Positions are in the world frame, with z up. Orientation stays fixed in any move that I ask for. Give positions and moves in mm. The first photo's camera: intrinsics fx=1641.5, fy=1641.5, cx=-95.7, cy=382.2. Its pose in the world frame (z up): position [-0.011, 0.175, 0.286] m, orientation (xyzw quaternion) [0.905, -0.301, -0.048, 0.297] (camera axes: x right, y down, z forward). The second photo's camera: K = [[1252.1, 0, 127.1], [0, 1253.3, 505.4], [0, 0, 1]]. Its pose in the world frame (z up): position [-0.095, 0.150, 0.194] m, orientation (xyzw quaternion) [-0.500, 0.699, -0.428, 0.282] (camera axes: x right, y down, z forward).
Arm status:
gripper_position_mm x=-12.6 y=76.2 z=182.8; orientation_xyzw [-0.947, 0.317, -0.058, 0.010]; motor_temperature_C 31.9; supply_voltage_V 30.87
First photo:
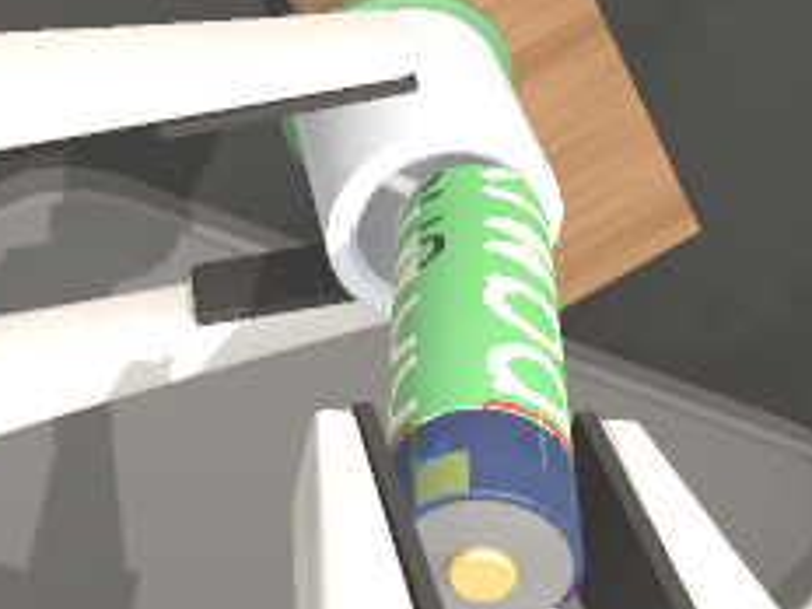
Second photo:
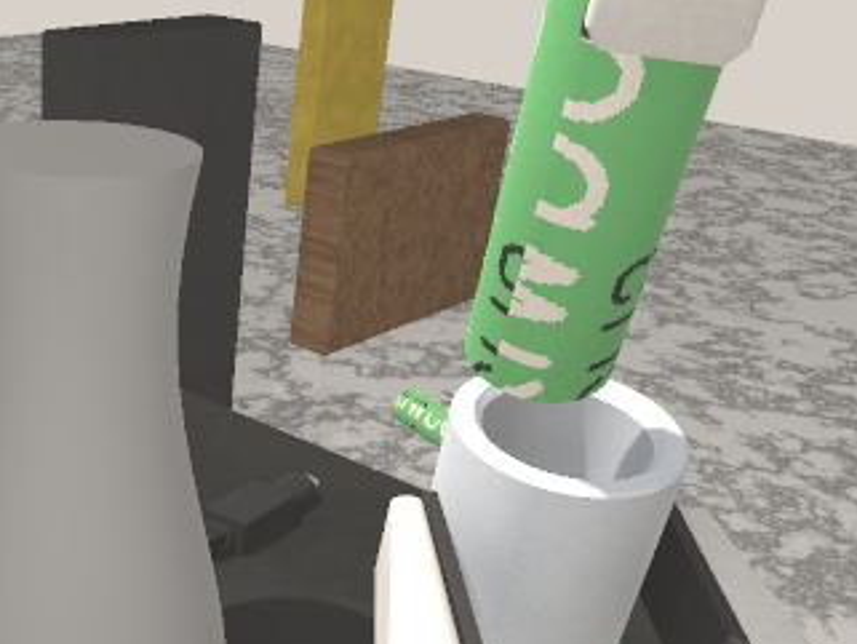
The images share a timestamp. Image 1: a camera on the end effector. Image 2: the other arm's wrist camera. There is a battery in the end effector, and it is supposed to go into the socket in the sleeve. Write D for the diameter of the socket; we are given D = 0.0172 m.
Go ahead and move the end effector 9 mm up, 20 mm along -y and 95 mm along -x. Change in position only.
x=-95.0 y=-20.0 z=9.0
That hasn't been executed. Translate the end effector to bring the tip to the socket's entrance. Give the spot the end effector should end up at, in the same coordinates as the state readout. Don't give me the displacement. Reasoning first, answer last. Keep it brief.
Now at x=-12.6 y=76.2 z=182.8
Move by x=-2.0 y=-4.0 z=-7.1
x: -12.6 - 2.0 = -14.6
y: 76.2 - 4.0 = 72.2
z: 182.8 - 7.1 = 175.7
Final answer: x=-14.6 y=72.2 z=175.7
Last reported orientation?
[-0.947, 0.317, -0.058, 0.010]
